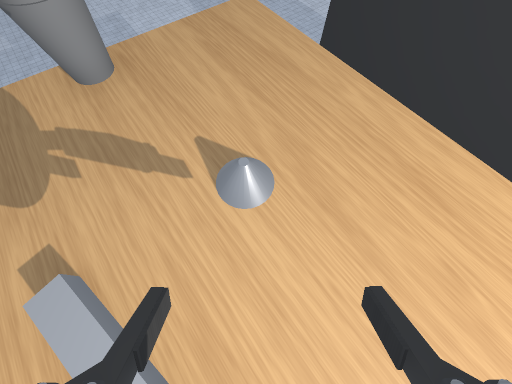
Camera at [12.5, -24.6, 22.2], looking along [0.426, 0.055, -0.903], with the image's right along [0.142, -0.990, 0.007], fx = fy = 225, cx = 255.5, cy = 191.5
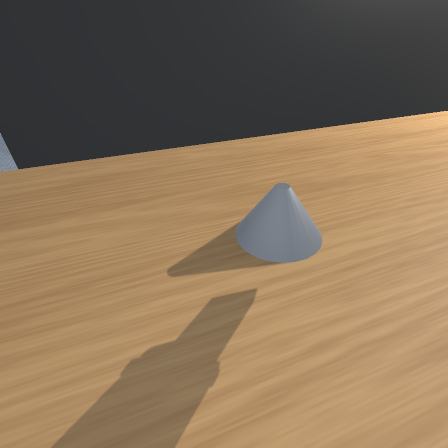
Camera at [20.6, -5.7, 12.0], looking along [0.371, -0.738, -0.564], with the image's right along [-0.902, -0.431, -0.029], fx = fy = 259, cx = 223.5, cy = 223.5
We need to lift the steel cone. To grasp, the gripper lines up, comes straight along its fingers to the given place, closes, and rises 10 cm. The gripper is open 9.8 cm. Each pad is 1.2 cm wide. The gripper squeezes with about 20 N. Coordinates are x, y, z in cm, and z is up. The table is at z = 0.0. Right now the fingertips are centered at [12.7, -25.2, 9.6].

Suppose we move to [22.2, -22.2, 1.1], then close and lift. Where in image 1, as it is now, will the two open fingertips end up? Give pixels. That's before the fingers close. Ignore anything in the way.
[198, 193] and [292, 193]

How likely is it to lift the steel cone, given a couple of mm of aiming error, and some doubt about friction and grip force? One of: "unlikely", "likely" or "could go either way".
unlikely
